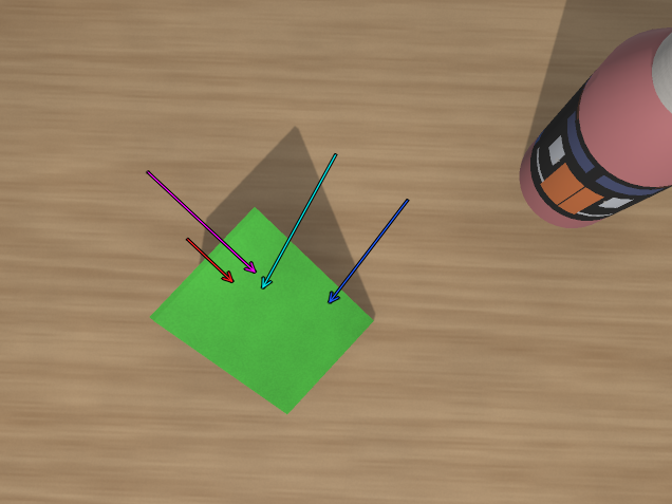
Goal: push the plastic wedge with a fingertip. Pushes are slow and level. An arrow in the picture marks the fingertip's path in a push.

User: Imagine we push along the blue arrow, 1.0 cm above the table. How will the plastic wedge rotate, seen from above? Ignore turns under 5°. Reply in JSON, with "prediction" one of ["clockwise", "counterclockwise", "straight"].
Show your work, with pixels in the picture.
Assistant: The push goes from (407, 200) to (329, 301).
In the picture, it goes mostly down.
The center of mass is at (260, 305).
The push's line passes right of the center of mass.
Pushing down, right of the center of mass, turns it clockwise.
Answer: {"prediction": "clockwise"}
